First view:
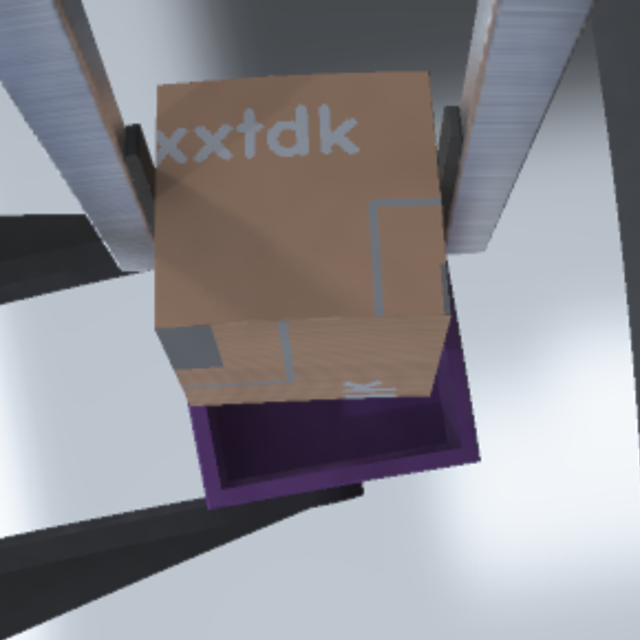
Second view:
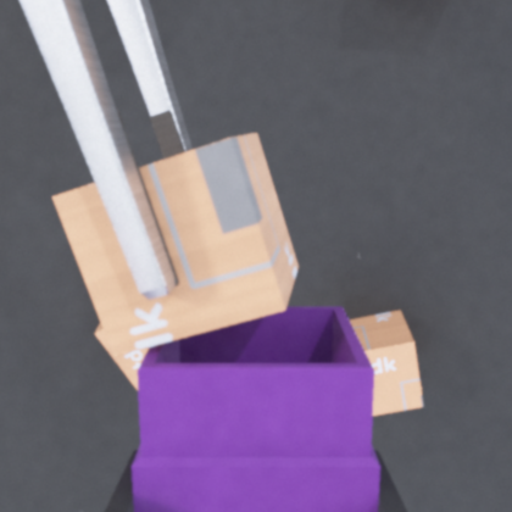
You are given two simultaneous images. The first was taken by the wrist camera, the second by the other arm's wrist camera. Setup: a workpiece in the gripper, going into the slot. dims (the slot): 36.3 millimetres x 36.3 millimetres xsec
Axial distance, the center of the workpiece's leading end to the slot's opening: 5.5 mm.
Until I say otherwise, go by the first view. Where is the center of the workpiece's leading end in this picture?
(305,290)
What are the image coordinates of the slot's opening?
(320,347)
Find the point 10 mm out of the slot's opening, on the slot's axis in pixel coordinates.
(322,344)
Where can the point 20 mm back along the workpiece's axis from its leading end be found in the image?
(300,228)
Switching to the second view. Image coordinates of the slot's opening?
(255,332)
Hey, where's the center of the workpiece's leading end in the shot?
(215,307)
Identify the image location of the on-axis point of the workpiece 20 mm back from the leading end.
(182,213)
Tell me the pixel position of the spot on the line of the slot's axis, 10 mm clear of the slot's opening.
(255,285)
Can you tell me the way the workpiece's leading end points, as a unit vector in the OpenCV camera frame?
[0.30, 0.93, 0.22]
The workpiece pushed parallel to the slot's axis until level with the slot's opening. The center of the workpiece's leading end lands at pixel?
(215,333)
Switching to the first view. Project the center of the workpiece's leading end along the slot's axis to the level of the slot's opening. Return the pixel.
(305,294)
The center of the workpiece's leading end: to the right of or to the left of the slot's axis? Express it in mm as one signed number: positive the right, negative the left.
-2.2
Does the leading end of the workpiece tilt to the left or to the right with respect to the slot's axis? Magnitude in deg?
Right, 2 deg
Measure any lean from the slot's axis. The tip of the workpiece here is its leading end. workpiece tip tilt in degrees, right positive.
2
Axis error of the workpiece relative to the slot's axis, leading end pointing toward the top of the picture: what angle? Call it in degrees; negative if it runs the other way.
-18
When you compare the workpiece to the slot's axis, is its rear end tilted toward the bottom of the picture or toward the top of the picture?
Up
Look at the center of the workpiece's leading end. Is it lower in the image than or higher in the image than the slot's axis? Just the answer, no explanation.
Higher
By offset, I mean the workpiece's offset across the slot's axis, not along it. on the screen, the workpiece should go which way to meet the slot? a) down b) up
a
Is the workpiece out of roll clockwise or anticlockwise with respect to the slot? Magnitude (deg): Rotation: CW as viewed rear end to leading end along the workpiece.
Clockwise, 8 deg
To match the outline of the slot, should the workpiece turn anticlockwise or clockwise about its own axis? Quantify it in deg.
Anticlockwise, 8 deg
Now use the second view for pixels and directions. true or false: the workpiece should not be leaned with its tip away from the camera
false
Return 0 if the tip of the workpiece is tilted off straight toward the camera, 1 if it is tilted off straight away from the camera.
0
